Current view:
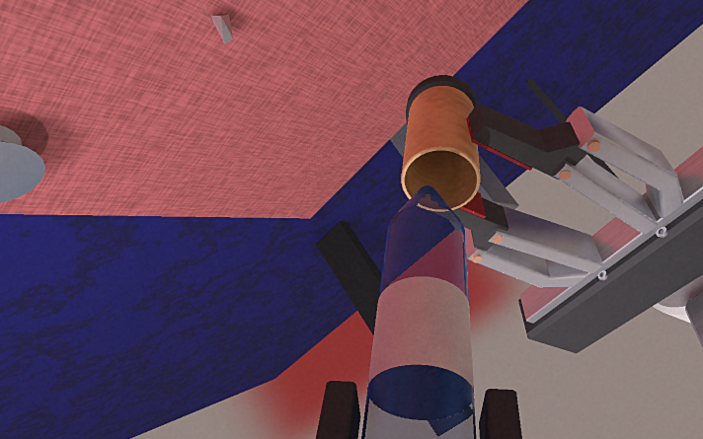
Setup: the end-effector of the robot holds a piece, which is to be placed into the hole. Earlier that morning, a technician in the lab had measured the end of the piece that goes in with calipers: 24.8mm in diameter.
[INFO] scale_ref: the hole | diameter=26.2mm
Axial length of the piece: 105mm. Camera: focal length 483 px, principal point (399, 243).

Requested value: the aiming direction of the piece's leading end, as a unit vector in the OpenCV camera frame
[0.06, -0.68, 0.73]

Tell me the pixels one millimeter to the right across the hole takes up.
2.8

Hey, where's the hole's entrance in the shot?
(440, 181)

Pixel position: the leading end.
(427, 192)

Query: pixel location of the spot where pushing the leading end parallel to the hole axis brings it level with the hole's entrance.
(427, 181)

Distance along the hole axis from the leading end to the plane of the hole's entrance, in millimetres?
7.0 mm

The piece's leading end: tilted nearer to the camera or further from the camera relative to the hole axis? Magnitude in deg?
0.1 degrees nearer

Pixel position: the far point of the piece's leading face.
(427, 199)

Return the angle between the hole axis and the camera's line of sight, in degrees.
35.5

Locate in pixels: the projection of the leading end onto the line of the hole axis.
(440, 193)

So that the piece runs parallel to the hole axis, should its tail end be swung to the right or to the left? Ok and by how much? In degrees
0.6 degrees left
